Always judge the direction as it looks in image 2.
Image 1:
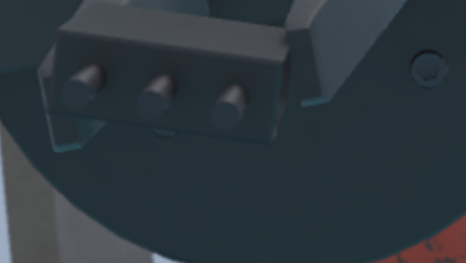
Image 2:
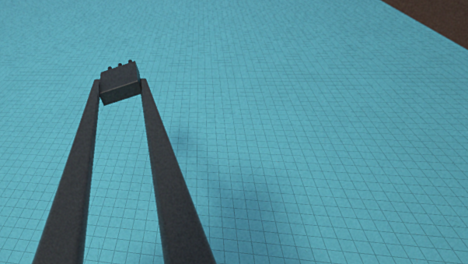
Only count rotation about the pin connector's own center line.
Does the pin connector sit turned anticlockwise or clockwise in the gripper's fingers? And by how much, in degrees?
anticlockwise, 19 deg

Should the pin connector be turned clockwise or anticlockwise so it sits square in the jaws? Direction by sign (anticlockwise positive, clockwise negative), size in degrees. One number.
-19

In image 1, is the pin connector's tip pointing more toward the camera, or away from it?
toward
